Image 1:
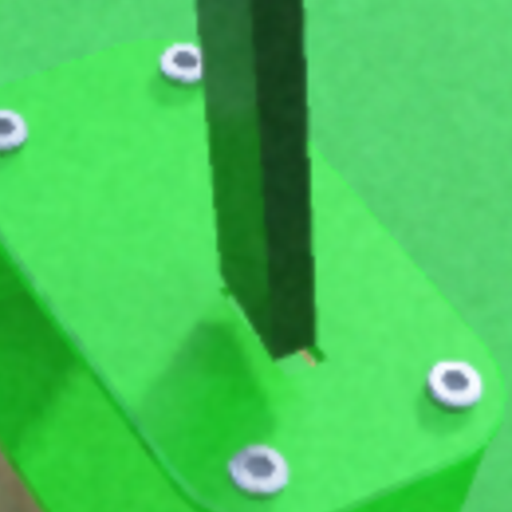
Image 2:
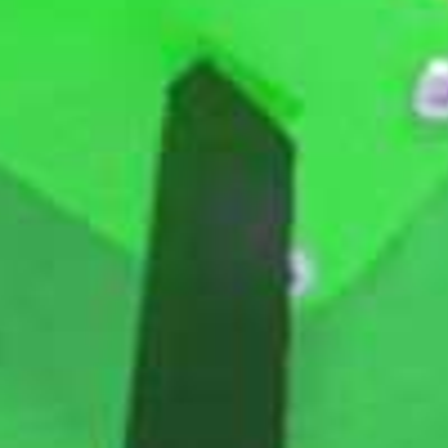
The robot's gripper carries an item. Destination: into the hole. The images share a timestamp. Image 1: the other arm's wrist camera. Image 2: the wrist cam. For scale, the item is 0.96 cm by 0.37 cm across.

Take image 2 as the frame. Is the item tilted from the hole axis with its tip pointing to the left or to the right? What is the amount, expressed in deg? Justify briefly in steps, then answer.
Tip at (232, 112)
30 mm back along its center line: (211, 375)
If it were straight, that would be at (300, 327)
The difference has a component of 99.3 px to the left
At about 16.55 px/mm, that's 99.3 / 16.55 = 6.0 mm
Its rear end leans asin(6.0 / 30) = 12° that way, so its tip points to the right
Answer: right, 12 degrees

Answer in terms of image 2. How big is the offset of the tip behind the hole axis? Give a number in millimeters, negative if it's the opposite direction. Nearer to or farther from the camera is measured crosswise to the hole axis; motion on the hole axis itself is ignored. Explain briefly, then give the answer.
Image 2: tip at (232, 112), hole at (236, 89)
Image 1: tip at (267, 309), hole at (273, 324)
Let g be the gap along the axis, d the offset away from image 2's camera, and s the offset to the right in image 2
s ≈ -0.8 mm
In image 2 it looks 1.5 mm out along the axis: 0.44 g + 0.9 d = 1.5
In image 1 it looks 1.0 mm out along the axis: 0.65 g - 0.75 d + 0.13 s = 1.0
Solving: g = 2.3 mm, d = 0.5 mm
Answer: 0.5

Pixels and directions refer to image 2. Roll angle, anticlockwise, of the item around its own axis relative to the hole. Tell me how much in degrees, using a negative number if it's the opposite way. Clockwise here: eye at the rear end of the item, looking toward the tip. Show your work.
Across its tip, its midline runs from (185, 69) to (278, 155)
Matched to the hole, that would run from (179, 74) to (284, 150)
So it's rolled about 8° clockwise
Answer: -8

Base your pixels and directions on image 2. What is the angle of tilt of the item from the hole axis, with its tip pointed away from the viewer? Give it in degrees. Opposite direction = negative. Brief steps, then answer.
Tip at (232, 112)
30 mm back along its center line: (211, 375)
If it were straight, that would be at (300, 327)
The difference has a component of 24.0 px away from the viewer
At about 14.29 px/mm, that's 24.0 / 14.29 = 1.7 mm
Its rear end leans asin(1.7 / 30) = 3° that way, so its tip points toward the viewer
Answer: -3

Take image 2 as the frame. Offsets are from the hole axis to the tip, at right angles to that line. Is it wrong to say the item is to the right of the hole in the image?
Yes

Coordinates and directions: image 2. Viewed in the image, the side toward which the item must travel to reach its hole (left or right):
Right
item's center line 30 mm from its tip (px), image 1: (250, 41)
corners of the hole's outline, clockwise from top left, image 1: (218, 289), (259, 273), (328, 359), (287, 376)
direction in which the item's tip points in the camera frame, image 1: [0.13, 0.60, 0.79]
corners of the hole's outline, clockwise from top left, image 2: (200, 32), (305, 105), (271, 145), (166, 74)
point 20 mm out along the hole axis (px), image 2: (279, 221)
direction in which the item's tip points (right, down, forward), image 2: [0.05, -0.45, 0.89]
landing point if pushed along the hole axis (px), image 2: (228, 99)
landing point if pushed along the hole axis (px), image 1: (263, 327)

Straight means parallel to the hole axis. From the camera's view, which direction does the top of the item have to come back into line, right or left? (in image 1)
Right

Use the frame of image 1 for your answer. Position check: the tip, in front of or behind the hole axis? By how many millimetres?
in front, 0.6 mm

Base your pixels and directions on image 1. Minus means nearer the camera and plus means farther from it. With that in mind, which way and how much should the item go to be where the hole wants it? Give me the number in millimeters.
+0.6 mm
